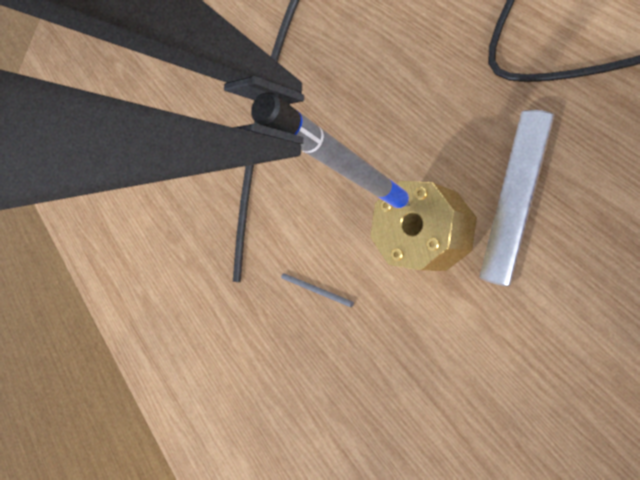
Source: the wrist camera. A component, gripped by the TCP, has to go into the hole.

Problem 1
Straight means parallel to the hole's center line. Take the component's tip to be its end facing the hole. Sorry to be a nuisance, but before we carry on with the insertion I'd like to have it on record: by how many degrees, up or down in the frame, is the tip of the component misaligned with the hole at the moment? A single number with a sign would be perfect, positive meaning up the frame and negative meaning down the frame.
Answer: -6.2°
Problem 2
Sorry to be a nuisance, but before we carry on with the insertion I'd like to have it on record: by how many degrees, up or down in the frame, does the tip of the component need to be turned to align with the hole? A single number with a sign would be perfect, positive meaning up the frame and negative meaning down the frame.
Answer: +6.2°
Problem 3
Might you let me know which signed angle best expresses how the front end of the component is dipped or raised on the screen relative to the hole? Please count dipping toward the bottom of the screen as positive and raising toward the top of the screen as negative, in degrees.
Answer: +6.2°
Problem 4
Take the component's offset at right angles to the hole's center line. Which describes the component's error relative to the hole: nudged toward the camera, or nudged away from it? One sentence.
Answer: It's nudged away from the camera.
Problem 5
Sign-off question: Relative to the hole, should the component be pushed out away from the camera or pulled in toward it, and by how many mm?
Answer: In toward the camera, 4 mm
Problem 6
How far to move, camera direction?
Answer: 4 mm toward the camera.
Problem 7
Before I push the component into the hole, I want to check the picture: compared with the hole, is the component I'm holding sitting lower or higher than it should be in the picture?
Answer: higher
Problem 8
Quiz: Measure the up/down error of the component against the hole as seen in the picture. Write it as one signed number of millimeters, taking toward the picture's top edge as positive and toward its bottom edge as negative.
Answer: +10 mm
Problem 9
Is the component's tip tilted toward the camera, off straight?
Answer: No.
